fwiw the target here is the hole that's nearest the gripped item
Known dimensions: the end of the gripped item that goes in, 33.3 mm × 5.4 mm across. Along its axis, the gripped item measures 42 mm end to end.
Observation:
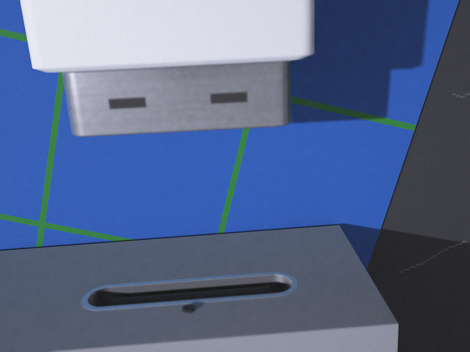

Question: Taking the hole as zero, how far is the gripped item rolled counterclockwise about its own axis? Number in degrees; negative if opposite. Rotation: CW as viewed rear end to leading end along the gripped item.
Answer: -1

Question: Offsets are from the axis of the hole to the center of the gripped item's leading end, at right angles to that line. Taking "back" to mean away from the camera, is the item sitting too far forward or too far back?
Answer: too far back

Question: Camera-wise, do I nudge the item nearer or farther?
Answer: nearer

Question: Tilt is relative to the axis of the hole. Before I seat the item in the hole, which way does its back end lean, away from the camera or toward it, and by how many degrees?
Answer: Toward the camera, by 3 degrees.

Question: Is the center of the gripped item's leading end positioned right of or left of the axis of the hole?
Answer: Right

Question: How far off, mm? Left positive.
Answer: -1 mm
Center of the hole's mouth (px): [190, 290]
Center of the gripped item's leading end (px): [182, 127]
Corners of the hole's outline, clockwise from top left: [94, 288], [287, 273], [293, 292], [85, 308]
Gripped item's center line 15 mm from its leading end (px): [173, 25]
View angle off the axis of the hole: 60 deg
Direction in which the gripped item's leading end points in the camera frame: [0.05, 0.94, 0.34]
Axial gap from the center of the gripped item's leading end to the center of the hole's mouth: 27 mm
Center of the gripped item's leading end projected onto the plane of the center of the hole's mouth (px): [198, 287]
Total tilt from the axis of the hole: 3 deg
